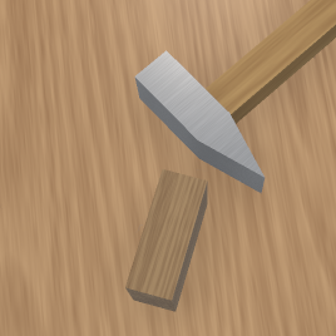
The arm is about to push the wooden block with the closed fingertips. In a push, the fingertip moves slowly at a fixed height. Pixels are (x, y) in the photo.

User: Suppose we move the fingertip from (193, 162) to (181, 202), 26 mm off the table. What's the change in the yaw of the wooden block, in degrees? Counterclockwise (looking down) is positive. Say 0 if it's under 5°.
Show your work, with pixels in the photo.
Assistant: In the photo, it goes mostly down.
The center of mass is at (169, 242).
The push's line passes through the center of mass.
Pushing down, through the center of mass, slides it with almost no turn.
Answer: 0
